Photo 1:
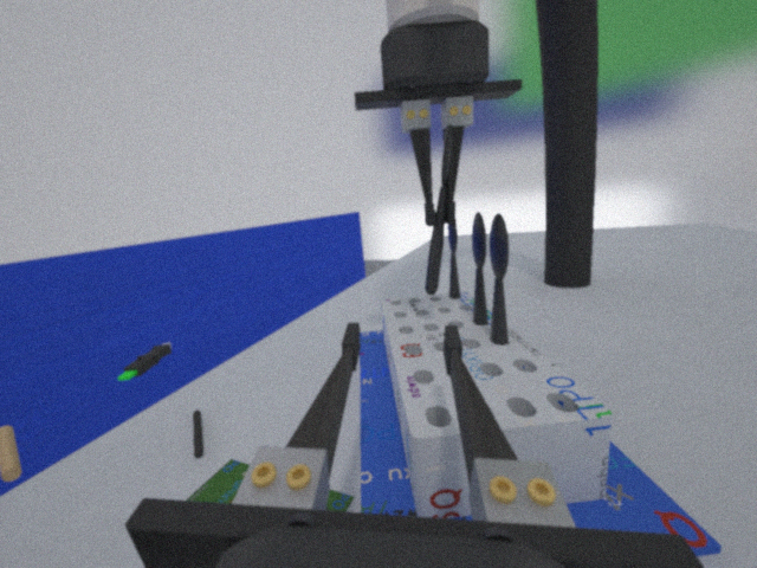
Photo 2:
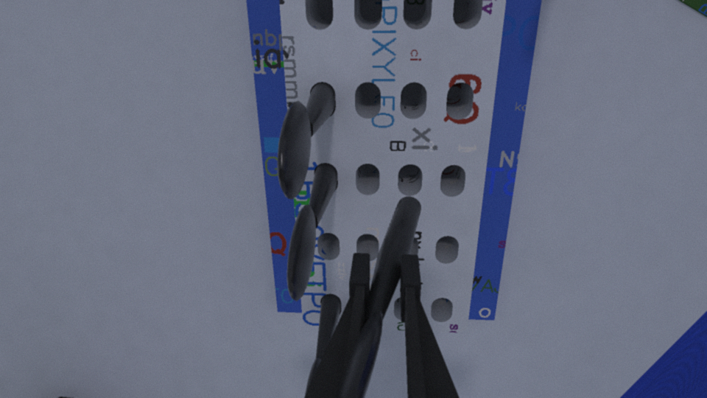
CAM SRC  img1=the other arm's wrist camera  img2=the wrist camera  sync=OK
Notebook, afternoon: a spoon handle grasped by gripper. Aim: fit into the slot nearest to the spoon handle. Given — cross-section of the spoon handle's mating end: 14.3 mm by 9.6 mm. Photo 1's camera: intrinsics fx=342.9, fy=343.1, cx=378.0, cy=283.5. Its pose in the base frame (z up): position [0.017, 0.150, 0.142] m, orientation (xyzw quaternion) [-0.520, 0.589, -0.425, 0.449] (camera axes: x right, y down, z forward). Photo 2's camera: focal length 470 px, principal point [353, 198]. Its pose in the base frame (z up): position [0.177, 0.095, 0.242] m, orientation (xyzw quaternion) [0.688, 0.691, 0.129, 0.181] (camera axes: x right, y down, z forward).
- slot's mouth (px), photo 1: [431, 327]
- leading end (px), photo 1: [430, 293]
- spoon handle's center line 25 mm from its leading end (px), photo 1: [434, 260]
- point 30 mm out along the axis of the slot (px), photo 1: [428, 289]
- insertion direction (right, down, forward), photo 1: [0.09, 0.97, 0.23]
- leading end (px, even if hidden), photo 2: [408, 208]
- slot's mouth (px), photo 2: [410, 180]
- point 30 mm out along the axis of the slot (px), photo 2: [412, 210]
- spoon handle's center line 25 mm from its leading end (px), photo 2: [399, 236]
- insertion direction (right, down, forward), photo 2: [0.07, -0.43, 0.90]
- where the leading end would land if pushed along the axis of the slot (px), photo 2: [406, 182]
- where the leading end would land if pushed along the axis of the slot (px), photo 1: [432, 326]
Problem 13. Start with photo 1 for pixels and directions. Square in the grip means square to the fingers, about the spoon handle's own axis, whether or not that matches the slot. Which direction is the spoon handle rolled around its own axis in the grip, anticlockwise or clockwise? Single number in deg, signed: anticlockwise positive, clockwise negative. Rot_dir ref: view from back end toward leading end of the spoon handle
-19
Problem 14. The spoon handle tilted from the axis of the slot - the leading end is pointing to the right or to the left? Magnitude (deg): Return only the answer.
9° left
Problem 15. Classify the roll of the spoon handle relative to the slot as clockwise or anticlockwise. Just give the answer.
clockwise
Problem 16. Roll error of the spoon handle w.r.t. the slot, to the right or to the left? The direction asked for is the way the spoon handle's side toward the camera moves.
left
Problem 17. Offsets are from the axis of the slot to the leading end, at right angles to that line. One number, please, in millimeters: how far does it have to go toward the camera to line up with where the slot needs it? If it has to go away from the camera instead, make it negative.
+1.5 mm
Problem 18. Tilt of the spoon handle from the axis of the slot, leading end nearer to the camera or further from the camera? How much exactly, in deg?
1° further
